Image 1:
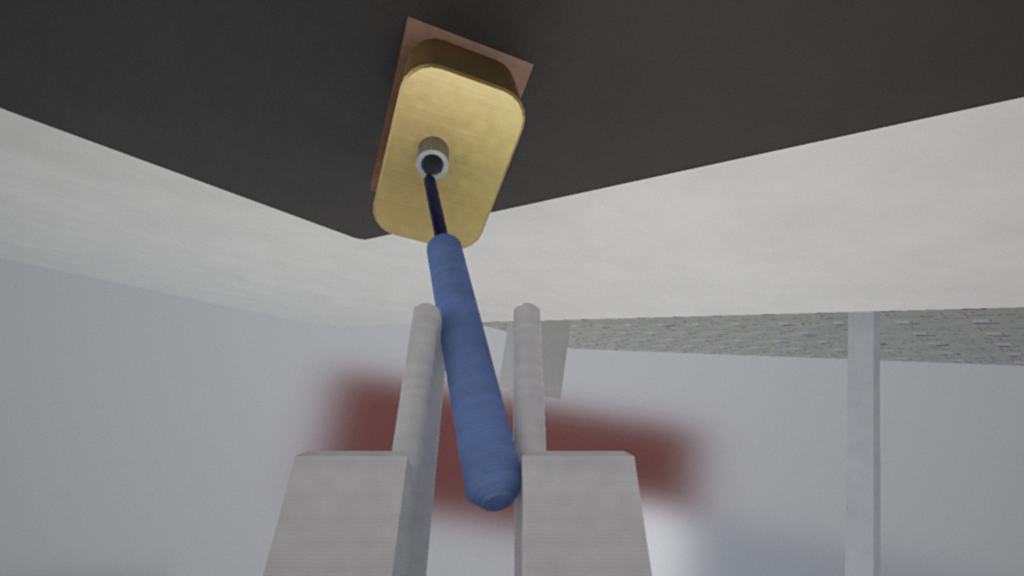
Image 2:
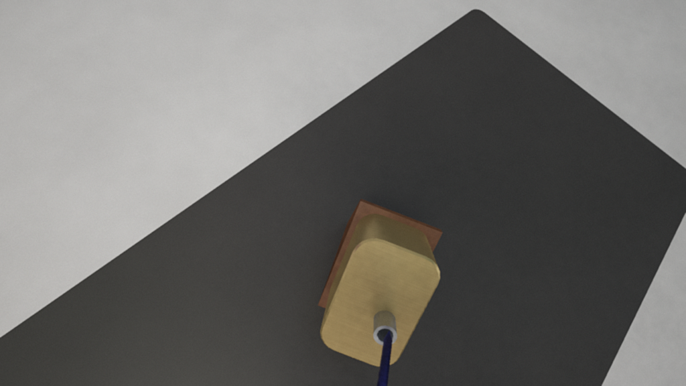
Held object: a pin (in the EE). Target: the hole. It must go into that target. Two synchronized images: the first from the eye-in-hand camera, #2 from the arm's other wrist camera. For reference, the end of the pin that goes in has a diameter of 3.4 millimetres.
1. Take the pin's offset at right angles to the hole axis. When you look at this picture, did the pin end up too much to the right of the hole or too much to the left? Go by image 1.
left
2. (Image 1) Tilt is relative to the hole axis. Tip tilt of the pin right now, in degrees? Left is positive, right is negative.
+7°
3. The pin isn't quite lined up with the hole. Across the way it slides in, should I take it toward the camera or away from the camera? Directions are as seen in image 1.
toward
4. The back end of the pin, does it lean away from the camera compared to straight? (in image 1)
No
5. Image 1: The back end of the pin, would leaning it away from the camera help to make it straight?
Yes
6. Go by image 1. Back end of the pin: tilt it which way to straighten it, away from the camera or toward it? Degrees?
Away from the camera, 2°
